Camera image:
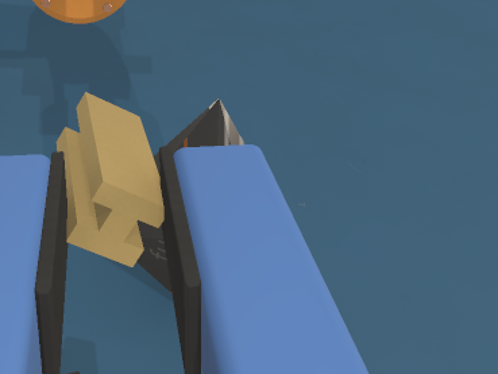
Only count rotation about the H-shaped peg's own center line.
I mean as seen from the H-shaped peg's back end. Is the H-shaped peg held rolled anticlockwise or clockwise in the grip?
clockwise
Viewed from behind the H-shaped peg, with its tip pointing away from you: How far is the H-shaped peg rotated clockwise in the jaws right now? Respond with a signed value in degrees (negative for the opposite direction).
32
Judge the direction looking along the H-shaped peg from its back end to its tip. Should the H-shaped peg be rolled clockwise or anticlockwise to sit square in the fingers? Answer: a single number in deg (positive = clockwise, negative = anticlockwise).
-32
